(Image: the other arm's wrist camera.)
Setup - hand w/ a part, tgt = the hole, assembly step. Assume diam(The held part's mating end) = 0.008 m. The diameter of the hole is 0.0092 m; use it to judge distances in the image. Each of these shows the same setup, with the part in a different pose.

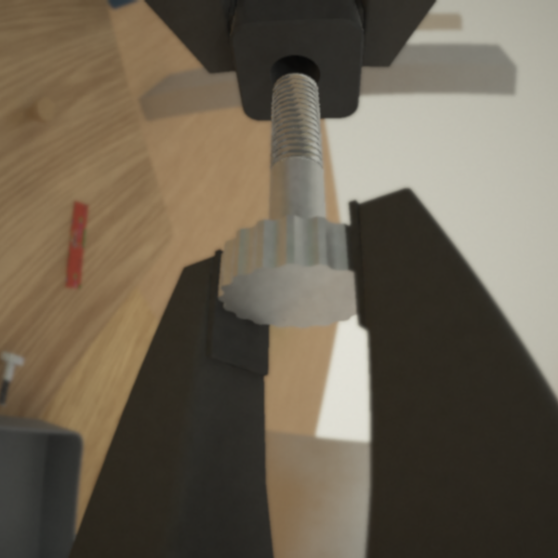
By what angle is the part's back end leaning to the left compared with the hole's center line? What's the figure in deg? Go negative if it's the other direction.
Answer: 0.0
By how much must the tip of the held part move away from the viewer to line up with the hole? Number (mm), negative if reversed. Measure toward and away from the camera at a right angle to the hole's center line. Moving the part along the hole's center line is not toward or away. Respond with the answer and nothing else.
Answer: 0.0
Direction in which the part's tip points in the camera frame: [0.01, -0.90, 0.44]

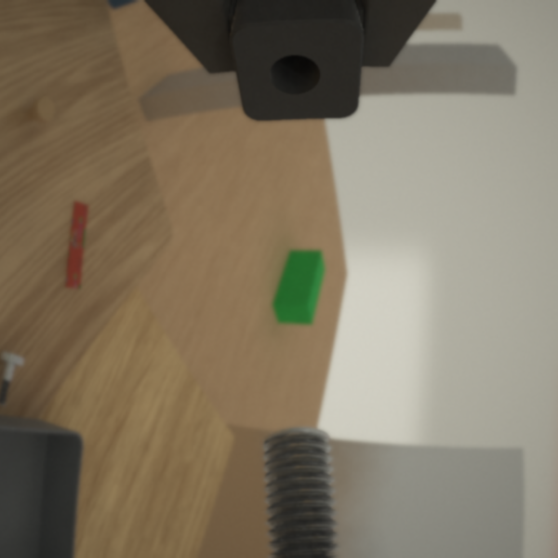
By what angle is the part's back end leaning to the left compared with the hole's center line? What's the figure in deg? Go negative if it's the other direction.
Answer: -3.8
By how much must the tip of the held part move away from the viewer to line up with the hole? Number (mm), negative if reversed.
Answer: -2.8
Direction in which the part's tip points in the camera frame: [-0.05, -0.75, 0.66]

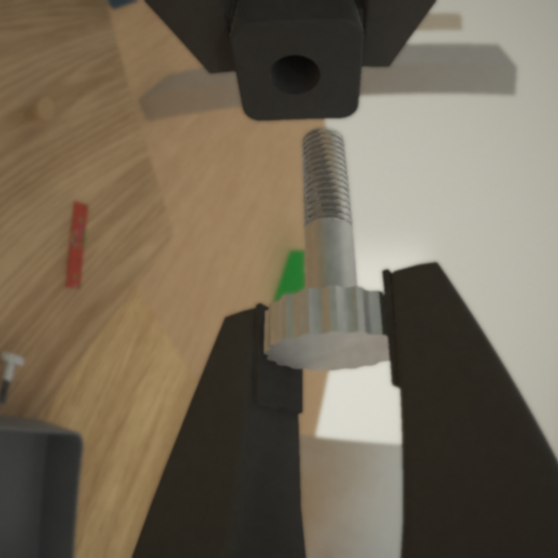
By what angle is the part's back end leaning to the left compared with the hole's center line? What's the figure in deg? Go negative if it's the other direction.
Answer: 0.0
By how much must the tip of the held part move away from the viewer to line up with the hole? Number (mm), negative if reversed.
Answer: -9.2
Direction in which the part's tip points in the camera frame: [0.01, -0.90, 0.44]

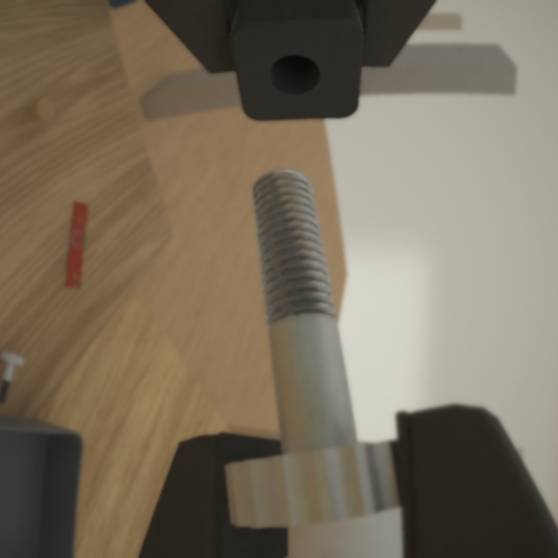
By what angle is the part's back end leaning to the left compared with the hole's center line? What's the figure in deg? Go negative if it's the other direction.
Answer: -7.4
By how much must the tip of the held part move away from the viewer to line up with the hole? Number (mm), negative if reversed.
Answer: 3.1
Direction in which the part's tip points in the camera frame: [-0.12, -0.88, 0.45]

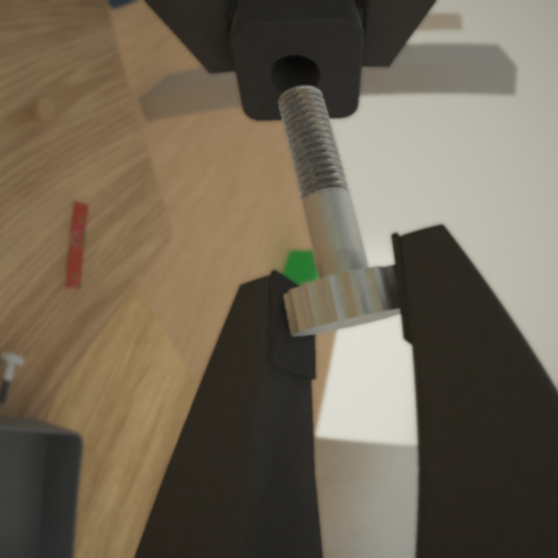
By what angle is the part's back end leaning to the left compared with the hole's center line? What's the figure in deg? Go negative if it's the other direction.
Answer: -10.9
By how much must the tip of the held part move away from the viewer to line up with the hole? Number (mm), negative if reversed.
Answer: -1.3
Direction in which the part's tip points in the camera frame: [-0.19, -0.96, 0.21]

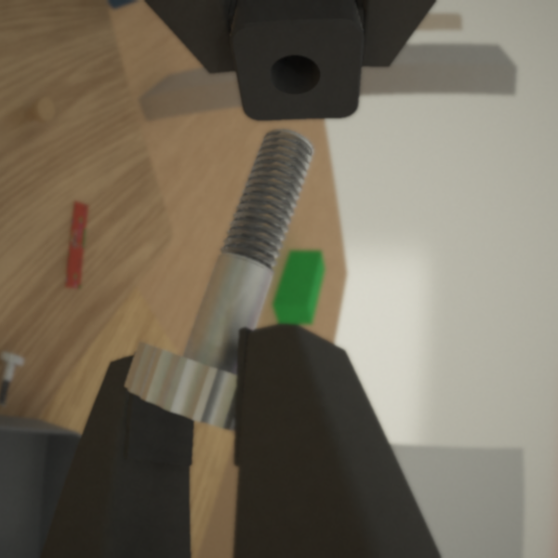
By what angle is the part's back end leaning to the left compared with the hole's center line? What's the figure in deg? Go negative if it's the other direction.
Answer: 17.2
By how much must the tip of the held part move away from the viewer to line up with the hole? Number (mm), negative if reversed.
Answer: 1.6
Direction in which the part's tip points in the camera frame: [0.30, -0.92, 0.24]

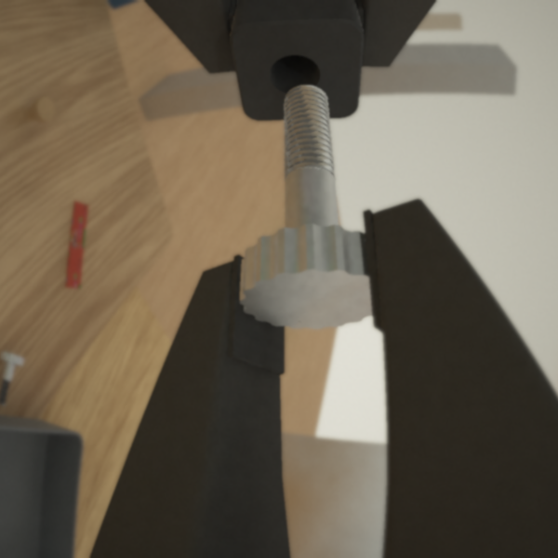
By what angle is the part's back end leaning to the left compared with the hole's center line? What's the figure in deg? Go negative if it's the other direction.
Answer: -0.4
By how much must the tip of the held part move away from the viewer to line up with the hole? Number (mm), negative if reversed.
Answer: -3.3
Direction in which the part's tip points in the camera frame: [0.00, -0.89, 0.45]

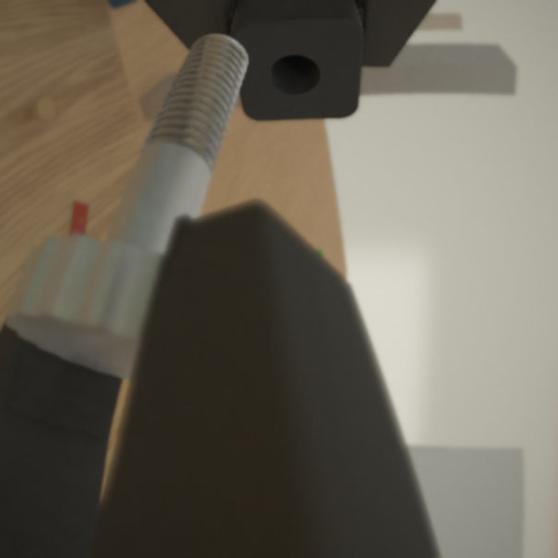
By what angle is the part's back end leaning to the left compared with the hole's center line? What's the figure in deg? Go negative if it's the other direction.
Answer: 7.5
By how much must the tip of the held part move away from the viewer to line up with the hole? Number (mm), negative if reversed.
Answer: 14.6
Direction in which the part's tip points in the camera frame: [0.14, -0.89, 0.43]
